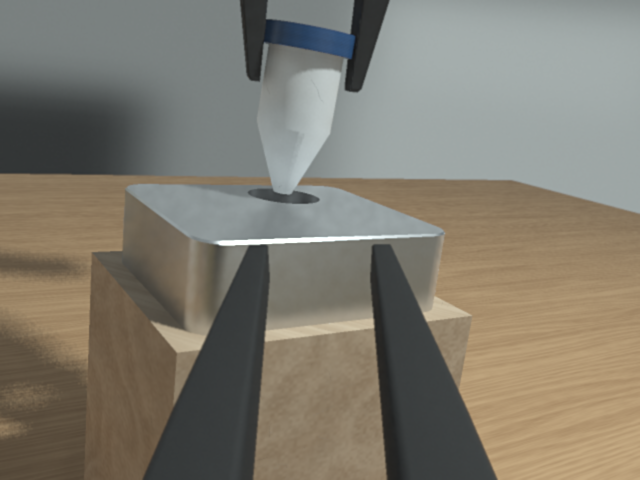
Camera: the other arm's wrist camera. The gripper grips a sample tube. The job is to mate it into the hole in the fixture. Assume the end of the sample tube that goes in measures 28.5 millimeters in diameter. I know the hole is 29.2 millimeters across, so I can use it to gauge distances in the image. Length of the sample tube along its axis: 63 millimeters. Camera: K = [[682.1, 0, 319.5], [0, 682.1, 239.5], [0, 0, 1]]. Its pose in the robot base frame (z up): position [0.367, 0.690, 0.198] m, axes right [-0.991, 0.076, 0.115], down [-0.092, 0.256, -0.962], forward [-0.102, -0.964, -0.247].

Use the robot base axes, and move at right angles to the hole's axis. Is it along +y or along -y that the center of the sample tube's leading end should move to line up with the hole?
-y
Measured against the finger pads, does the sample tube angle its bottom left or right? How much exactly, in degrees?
left, 4°
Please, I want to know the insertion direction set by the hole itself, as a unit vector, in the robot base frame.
[0.00, 0.00, -1.00]
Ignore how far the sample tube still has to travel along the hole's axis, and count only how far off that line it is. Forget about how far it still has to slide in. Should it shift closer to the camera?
No
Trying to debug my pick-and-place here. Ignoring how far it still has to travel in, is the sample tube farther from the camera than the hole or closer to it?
Closer
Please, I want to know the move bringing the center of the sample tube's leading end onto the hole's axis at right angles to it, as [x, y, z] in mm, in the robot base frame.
[-1.0, -6.2, 0.0]
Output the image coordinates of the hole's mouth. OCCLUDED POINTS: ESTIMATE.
(283, 195)
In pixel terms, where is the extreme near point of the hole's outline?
(283, 203)
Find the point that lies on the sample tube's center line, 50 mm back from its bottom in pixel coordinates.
(304, 62)
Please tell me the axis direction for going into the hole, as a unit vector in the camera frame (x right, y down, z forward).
[-0.11, 0.96, 0.25]
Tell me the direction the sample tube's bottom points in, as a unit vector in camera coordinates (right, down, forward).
[-0.18, 0.96, 0.23]
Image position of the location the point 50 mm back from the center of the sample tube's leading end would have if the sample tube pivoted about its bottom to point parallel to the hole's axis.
(295, 61)
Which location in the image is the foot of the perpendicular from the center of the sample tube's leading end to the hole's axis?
(284, 189)
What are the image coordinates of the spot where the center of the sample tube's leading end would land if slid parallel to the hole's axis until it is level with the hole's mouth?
(281, 198)
